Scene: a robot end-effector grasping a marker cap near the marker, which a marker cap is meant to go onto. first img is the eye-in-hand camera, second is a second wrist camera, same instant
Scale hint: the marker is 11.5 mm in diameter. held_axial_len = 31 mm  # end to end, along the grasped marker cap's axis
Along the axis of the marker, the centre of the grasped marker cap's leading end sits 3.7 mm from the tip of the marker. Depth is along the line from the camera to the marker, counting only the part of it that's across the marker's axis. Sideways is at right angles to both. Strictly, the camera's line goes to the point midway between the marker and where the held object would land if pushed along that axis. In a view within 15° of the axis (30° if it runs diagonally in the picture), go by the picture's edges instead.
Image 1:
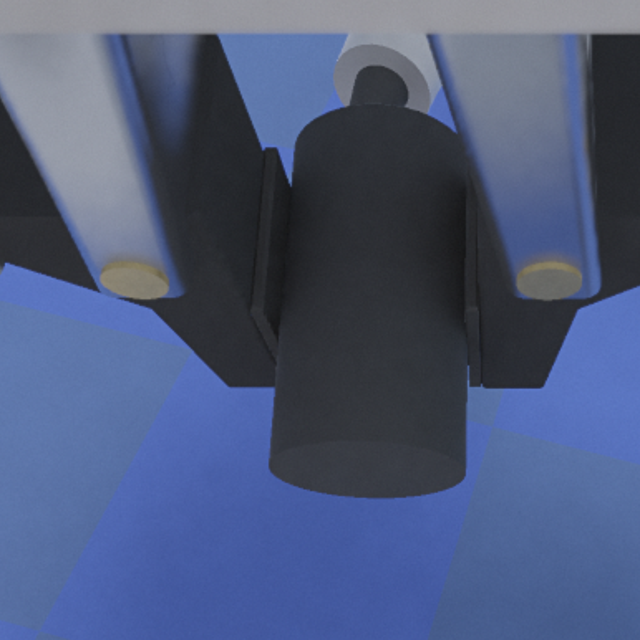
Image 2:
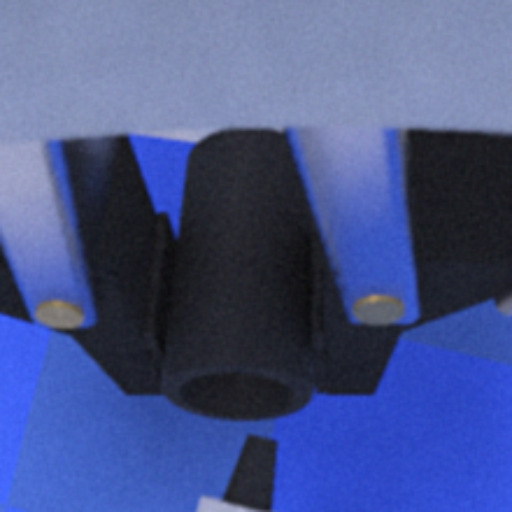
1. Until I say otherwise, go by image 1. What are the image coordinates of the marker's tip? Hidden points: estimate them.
[359, 137]

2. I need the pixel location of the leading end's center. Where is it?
[382, 158]

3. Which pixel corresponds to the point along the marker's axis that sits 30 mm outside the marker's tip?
[249, 371]

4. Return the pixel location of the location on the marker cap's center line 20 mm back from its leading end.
[373, 351]

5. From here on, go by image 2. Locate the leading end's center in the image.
[237, 396]

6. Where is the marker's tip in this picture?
[263, 437]

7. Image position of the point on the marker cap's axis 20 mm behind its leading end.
[246, 241]

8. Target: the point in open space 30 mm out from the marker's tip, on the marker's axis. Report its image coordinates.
[325, 185]

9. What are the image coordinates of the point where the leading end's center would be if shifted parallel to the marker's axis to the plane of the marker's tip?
[229, 429]

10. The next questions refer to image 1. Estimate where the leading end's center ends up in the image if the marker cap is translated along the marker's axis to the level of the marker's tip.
[393, 133]

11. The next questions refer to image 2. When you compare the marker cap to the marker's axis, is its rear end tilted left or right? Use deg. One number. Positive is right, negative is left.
-10.4

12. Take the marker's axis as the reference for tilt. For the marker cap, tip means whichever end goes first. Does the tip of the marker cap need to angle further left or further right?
Further left

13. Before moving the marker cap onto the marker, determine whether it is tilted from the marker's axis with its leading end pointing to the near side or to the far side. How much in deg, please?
Near side, 16.8°

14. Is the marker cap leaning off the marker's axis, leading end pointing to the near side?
Yes

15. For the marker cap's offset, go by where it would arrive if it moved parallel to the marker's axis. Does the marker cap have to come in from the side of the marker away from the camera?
No
